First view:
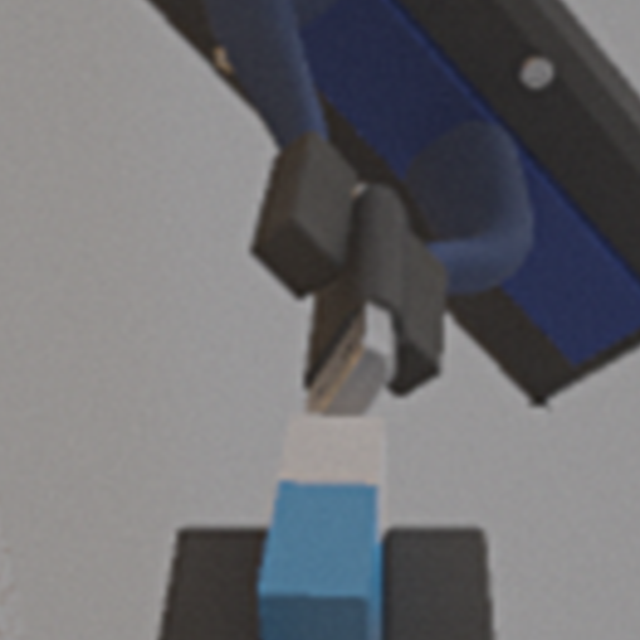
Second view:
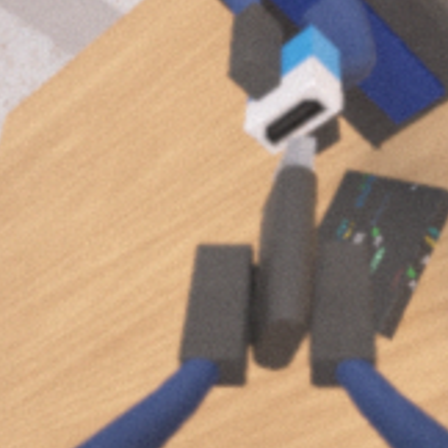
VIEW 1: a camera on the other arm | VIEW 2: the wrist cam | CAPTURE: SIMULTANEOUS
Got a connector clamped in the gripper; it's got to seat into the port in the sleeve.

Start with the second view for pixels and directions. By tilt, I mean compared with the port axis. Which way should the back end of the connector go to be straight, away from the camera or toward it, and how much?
Toward the camera, 4.4 degrees.

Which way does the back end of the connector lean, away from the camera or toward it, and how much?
Away from the camera, 4.4 degrees.

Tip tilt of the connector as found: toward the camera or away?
As found, the tip is tilted 4.4° toward the camera.

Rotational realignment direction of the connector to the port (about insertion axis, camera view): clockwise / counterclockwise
clockwise
